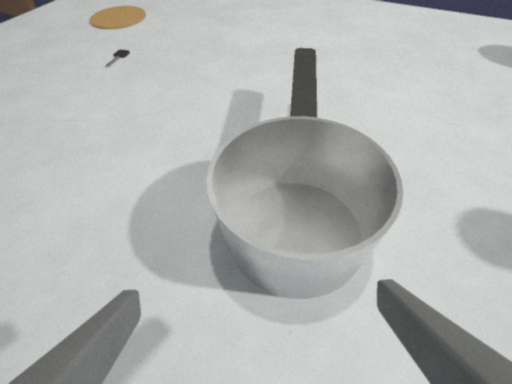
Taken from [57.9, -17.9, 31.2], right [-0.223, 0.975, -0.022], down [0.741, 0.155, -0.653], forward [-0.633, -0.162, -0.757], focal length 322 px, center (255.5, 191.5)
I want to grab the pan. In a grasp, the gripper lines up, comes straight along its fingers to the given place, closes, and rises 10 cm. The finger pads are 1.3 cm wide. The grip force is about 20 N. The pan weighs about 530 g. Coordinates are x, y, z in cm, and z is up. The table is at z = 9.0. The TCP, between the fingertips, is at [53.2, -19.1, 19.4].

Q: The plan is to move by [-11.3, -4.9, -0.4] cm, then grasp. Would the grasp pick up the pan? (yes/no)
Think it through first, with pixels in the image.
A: Open fingertips: [150, 117] and [291, 112]
Their height above the table: 10.0 cm
Way in: clear.
Between the pads: nothing. They close 3.5 cm to the side of it.
Answer: no

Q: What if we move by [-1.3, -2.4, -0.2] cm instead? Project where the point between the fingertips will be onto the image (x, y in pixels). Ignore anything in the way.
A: [209, 259]

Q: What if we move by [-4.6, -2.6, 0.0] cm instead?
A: [226, 195]

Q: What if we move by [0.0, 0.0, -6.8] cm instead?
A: [260, 349]

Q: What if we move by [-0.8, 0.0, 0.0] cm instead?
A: [264, 278]

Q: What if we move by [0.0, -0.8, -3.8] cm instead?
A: [244, 327]

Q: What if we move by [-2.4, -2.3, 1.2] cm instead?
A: [214, 218]

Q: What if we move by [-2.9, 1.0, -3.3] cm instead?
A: [290, 274]

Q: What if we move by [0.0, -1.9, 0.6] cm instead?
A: [208, 281]
